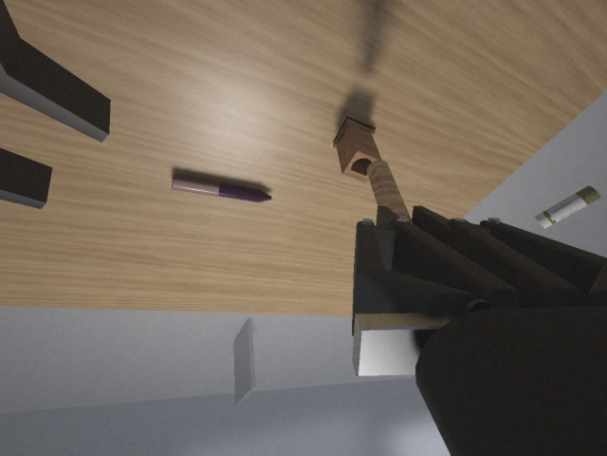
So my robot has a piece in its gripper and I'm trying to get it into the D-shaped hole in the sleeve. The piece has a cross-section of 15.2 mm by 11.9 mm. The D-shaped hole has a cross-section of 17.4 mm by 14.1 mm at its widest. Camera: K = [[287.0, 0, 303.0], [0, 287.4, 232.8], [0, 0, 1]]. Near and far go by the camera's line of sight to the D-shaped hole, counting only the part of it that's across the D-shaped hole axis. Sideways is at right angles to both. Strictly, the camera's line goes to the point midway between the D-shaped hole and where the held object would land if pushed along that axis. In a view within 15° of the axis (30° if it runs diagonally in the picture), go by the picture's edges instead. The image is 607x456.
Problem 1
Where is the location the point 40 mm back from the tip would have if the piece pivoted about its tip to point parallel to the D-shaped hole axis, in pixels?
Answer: (391, 206)
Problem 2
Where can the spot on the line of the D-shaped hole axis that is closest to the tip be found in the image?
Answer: (367, 184)
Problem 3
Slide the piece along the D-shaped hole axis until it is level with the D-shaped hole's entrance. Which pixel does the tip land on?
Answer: (371, 153)
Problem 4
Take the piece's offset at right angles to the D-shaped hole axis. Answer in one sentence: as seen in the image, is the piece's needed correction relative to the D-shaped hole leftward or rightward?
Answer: Its needed correction is leftward.
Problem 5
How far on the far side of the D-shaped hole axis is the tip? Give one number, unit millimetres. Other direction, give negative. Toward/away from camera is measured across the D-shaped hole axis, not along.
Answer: -9.4
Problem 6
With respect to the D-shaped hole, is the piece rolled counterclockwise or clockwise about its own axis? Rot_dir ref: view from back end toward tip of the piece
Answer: Counterclockwise
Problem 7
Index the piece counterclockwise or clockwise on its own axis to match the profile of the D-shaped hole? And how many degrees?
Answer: Clockwise, 24°
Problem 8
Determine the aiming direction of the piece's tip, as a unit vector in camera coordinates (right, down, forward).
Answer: [-0.03, -0.72, 0.70]
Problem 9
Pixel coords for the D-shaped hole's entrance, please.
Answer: (362, 167)
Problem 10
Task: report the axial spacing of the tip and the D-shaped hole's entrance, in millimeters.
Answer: 21.9 mm
